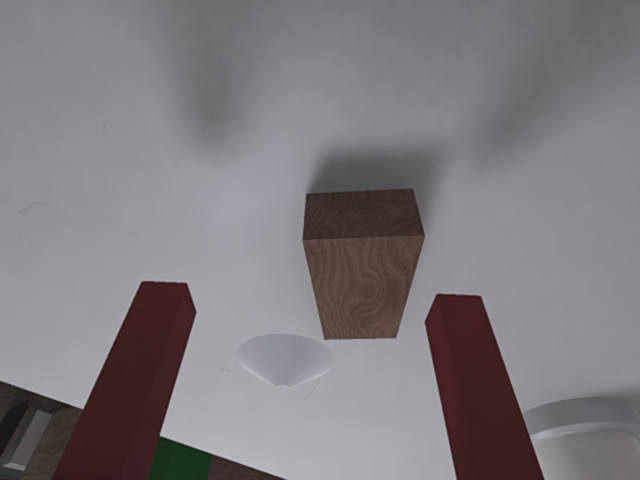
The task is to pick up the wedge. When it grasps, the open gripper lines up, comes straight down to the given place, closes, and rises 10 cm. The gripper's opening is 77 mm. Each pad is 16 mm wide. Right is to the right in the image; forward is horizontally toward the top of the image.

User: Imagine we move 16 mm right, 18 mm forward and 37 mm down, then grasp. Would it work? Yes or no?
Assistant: No

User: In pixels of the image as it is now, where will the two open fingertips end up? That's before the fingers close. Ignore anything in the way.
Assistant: (252, 183) and (465, 193)

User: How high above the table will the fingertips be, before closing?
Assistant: 8 mm

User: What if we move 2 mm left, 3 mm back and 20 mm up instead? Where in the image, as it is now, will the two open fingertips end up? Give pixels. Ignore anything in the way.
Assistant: (170, 355) and (432, 366)
